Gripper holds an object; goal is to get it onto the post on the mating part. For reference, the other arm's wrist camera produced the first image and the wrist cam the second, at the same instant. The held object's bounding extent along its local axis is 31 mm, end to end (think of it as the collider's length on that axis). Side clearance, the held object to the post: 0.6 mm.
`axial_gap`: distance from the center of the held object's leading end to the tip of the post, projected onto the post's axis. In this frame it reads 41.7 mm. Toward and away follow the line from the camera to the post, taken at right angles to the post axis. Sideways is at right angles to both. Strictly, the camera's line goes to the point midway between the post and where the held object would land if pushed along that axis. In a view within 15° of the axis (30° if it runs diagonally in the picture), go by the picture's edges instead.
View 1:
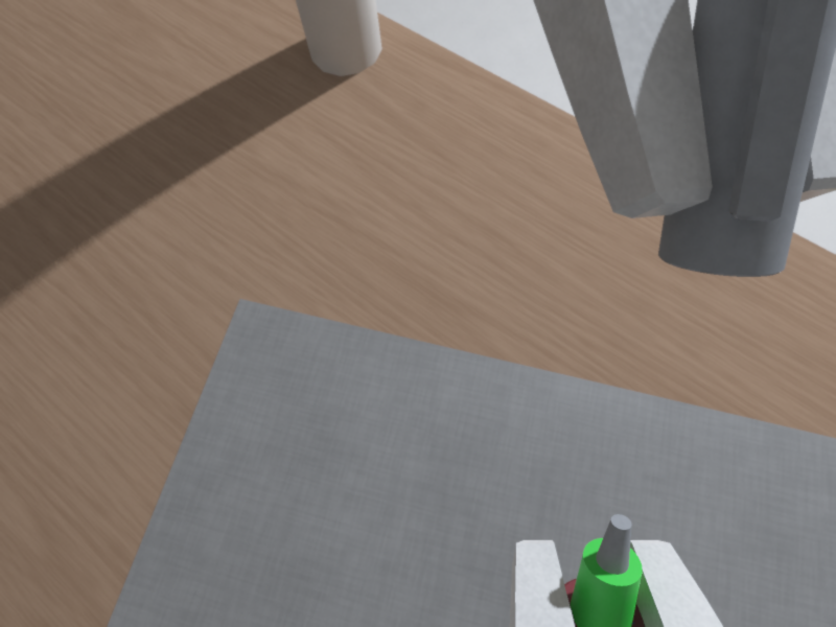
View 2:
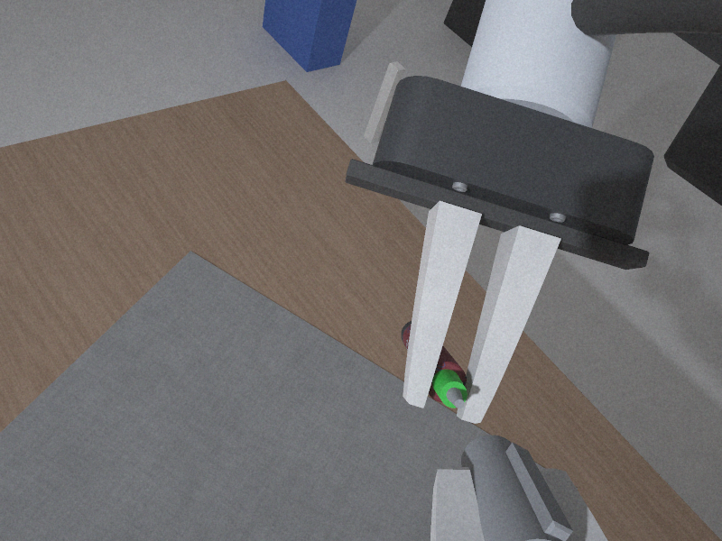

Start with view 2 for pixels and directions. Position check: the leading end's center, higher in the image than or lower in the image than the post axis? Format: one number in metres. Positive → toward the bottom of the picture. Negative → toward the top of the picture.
-0.0025

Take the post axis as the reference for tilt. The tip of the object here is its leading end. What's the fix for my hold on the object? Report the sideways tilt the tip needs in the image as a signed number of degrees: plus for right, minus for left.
-2°

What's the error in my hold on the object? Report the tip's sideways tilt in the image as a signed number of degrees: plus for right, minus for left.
2°

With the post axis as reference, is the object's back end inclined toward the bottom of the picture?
Yes

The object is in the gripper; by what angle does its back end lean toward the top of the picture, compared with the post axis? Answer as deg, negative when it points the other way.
-7
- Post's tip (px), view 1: [621, 521]
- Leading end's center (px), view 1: [718, 262]
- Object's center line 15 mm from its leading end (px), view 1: [745, 121]
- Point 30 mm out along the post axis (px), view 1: [661, 345]
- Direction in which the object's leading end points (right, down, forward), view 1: [-0.01, 0.94, 0.33]
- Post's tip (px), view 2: [459, 403]
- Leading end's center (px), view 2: [489, 460]
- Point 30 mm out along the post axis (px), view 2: [487, 447]
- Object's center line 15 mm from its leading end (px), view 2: [508, 506]
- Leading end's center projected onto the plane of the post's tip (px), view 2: [450, 396]
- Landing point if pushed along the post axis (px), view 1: [648, 530]

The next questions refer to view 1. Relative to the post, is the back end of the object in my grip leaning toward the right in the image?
No
